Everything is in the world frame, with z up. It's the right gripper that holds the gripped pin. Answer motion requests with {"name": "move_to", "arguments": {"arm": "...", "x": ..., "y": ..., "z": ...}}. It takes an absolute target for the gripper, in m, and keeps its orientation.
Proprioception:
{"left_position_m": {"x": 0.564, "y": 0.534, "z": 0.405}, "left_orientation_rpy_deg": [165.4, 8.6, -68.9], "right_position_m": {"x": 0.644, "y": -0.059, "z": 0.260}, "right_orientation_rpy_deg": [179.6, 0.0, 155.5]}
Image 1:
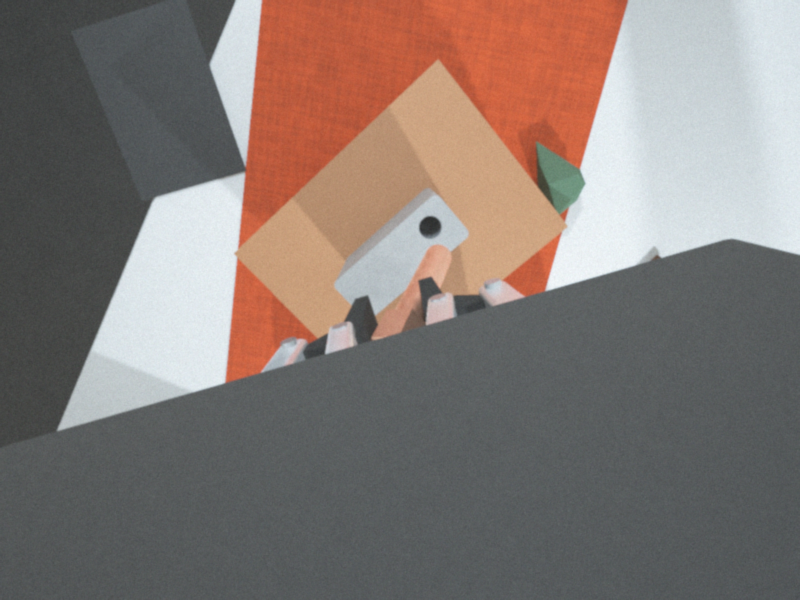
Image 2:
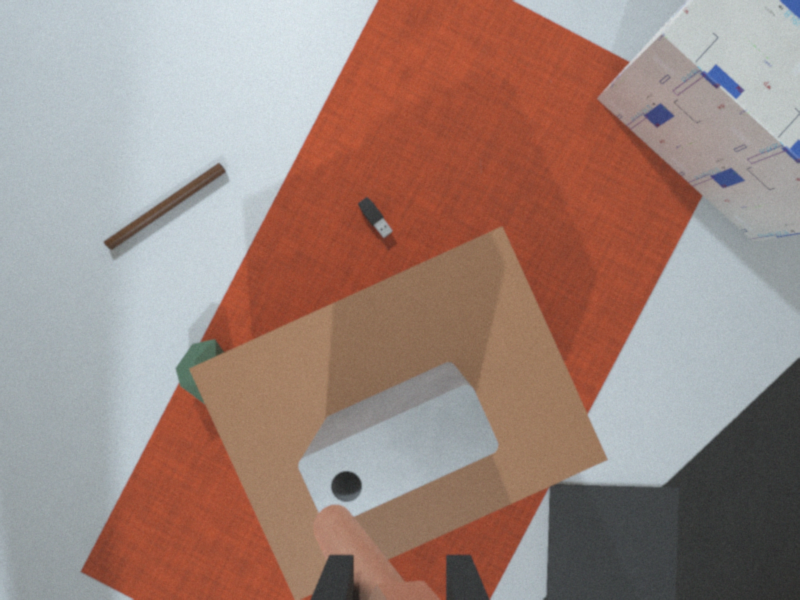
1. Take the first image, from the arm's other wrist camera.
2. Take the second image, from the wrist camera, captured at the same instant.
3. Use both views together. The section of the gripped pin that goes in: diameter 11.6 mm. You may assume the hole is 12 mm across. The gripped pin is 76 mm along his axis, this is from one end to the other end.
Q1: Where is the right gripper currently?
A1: {"x": 0.644, "y": -0.059, "z": 0.260}
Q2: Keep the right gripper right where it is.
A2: {"name": "move_to", "arguments": {"arm": "right", "x": 0.644, "y": -0.059, "z": 0.260}}
